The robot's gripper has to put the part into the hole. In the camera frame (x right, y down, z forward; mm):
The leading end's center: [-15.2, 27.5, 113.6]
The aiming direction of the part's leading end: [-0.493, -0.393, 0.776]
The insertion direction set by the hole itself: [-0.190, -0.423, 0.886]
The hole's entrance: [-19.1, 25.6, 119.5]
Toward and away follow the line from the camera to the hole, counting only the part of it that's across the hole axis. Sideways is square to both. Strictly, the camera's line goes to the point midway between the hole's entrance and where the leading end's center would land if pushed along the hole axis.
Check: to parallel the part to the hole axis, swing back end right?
no
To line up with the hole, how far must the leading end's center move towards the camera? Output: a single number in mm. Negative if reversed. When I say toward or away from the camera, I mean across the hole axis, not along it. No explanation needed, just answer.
-0.9
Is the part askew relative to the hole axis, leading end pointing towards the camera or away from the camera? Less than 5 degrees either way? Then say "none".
none
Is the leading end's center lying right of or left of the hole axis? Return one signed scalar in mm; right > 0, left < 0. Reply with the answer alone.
+2.7
